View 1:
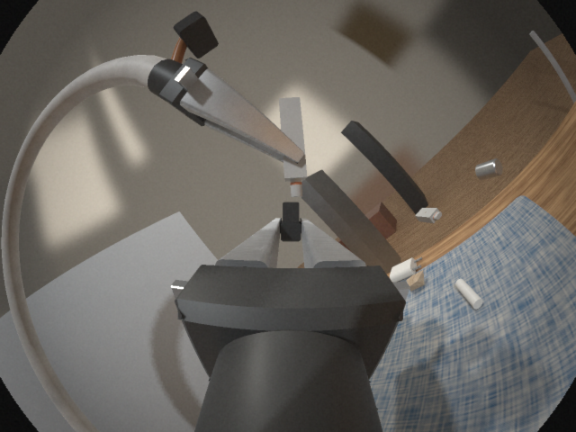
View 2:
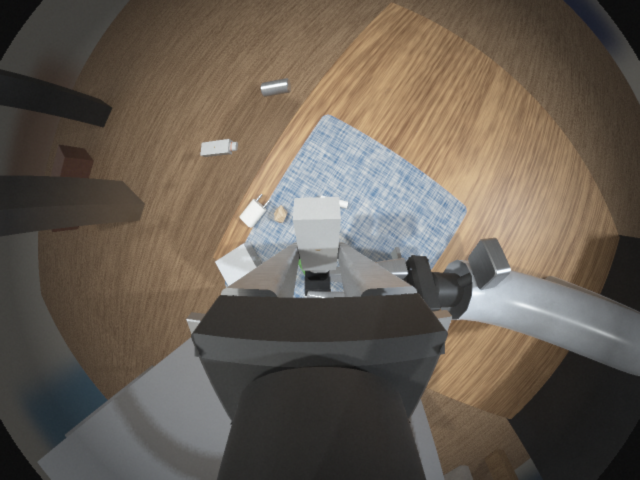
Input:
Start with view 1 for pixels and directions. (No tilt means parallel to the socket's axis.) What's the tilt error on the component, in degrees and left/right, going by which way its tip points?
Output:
4° right
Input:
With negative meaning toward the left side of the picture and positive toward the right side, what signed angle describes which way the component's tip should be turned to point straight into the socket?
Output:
-4°
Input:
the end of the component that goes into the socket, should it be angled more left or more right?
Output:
left
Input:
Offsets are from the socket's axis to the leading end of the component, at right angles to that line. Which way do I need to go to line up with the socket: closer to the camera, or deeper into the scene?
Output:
Deeper into the scene.
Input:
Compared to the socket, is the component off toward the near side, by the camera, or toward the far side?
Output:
Toward the near side, 1.9 mm.
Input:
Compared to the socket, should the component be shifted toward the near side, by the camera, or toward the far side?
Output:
Toward the far side, 1.9 mm.
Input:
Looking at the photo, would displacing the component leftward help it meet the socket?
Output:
Yes
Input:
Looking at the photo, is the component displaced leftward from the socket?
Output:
No
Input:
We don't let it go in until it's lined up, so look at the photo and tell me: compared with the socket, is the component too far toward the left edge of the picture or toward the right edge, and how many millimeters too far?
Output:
Toward the right edge, 4.8 mm
